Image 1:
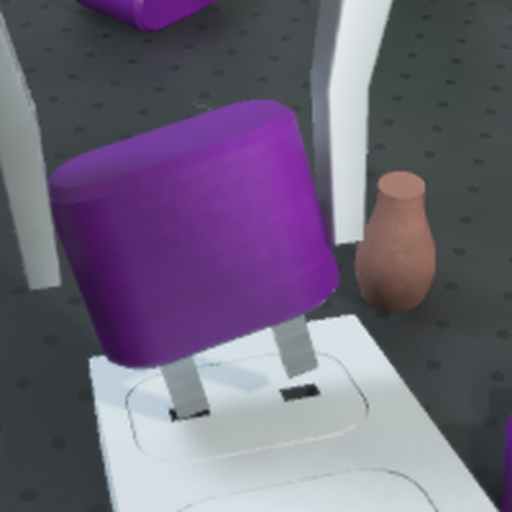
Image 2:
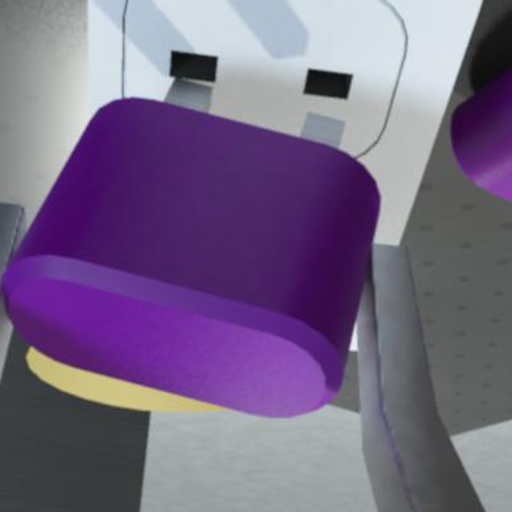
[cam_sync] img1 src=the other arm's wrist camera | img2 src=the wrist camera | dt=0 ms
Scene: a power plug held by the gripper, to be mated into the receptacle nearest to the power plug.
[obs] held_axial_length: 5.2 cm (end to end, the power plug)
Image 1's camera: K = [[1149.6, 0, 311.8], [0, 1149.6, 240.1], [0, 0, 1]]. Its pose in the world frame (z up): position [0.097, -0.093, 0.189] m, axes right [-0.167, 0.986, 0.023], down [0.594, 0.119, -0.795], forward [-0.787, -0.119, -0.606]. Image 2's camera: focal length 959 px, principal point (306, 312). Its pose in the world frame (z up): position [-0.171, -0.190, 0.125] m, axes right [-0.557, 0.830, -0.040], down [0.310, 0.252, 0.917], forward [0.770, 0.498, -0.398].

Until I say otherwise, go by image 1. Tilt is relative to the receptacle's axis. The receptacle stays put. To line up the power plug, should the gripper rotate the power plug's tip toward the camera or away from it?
Rotate the tip 2.1° toward the camera.

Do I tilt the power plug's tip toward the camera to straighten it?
Yes.

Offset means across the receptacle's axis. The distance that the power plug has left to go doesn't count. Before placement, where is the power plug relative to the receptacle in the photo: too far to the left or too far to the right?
It's too far to the right.

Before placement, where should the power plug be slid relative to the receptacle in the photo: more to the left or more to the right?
It should be slid more to the left.

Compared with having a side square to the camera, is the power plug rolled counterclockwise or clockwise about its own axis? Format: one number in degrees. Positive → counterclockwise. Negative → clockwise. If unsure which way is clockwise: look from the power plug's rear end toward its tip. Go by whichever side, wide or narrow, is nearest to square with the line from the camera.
3.2

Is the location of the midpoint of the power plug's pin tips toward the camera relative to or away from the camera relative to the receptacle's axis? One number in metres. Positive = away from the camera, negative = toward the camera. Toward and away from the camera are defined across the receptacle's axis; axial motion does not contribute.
-0.003

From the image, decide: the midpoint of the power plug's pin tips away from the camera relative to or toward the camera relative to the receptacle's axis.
Toward
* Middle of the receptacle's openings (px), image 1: (245, 401)
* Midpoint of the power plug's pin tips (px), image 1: (248, 390)
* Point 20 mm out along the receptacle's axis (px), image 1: (237, 308)
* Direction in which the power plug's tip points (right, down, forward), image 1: [0.25, 0.88, 0.41]
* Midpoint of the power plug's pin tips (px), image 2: (259, 107)
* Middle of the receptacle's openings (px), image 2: (261, 75)
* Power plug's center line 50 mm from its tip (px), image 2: (170, 340)
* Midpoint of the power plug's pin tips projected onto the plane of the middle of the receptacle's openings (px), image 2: (260, 90)
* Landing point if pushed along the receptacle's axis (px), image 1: (249, 409)
